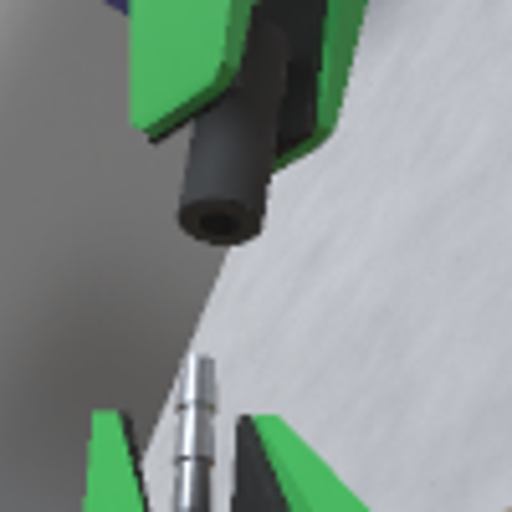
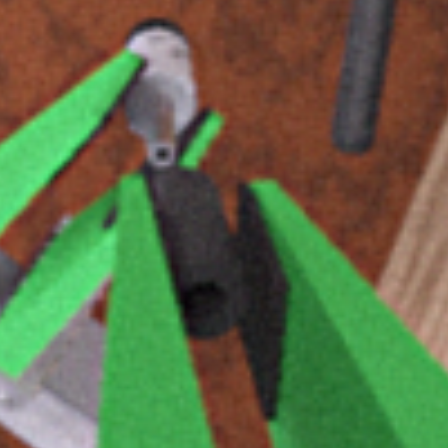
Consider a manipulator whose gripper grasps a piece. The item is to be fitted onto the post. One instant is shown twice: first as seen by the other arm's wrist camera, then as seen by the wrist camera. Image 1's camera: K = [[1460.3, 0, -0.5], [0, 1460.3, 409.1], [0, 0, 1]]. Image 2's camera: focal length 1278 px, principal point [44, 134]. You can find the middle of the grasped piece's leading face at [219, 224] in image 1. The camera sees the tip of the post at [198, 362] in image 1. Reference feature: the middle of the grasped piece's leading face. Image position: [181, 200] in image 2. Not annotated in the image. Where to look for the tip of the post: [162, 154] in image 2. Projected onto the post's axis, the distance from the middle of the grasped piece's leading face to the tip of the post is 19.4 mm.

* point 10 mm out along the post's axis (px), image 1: [202, 285]
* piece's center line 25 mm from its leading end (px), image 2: [201, 293]
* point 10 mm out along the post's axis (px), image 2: [163, 177]
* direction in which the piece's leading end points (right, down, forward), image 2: [0.01, -0.37, 0.93]
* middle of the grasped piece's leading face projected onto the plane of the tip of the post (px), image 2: [177, 154]
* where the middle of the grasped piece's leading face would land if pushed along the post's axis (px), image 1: [213, 369]
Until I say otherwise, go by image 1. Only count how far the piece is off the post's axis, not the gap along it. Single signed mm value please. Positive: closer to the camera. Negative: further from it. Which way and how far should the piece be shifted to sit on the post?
2
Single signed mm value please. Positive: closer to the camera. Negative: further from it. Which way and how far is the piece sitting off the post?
-2
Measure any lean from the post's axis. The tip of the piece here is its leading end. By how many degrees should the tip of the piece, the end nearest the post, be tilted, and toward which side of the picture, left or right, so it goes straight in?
5.8° to the right
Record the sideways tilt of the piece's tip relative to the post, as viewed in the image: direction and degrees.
Left, 5.8°
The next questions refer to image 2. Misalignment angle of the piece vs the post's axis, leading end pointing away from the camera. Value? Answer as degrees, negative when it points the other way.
-4.8
